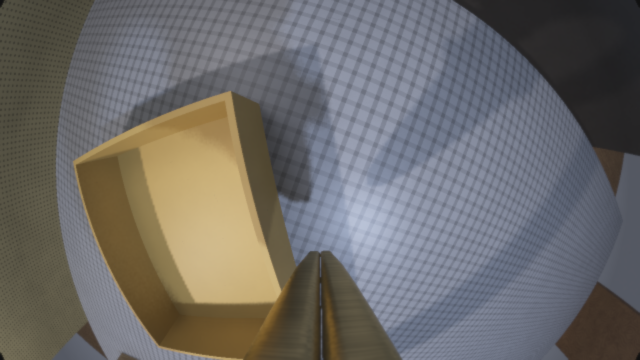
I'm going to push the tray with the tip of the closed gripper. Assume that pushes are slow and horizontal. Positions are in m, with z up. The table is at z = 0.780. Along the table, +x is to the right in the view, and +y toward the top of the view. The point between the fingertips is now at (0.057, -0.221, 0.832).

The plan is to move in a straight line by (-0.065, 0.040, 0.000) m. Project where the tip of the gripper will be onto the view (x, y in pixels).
(204, 191)

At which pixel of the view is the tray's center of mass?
(191, 249)

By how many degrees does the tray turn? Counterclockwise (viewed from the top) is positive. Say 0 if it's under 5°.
18

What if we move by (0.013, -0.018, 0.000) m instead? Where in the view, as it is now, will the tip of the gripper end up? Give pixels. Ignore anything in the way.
(341, 281)

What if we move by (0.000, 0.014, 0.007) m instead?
(320, 242)
